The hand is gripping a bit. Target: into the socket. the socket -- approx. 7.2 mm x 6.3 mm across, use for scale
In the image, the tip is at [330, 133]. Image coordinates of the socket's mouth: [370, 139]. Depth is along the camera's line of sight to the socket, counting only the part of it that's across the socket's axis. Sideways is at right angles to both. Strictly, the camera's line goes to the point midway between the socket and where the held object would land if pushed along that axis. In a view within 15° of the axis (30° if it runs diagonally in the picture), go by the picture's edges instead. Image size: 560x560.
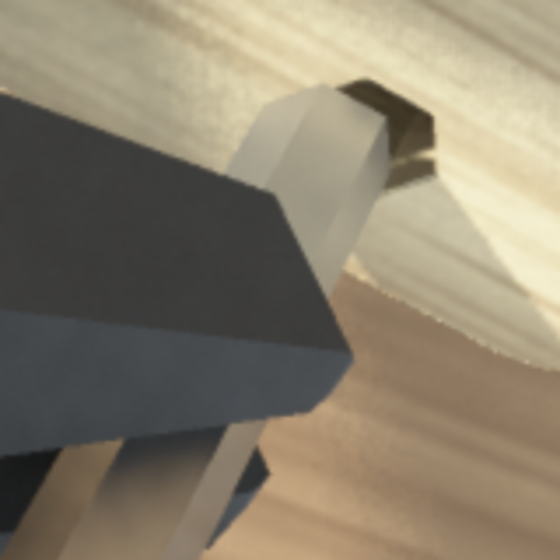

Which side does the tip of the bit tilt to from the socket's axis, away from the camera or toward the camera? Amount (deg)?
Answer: 1° toward
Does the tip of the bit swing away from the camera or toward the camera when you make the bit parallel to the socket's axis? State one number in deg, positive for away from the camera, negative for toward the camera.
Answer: 1
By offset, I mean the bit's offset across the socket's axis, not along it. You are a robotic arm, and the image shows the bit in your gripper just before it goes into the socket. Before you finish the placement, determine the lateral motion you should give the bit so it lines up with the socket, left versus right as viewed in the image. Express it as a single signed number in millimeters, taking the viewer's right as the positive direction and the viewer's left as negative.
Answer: +1.8 mm
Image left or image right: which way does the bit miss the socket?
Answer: Image left
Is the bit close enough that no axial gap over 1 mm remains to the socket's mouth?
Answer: yes
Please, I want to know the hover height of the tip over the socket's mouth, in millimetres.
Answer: 0.2
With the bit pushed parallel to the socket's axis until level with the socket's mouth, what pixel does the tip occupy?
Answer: [331, 131]
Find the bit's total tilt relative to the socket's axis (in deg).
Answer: 1
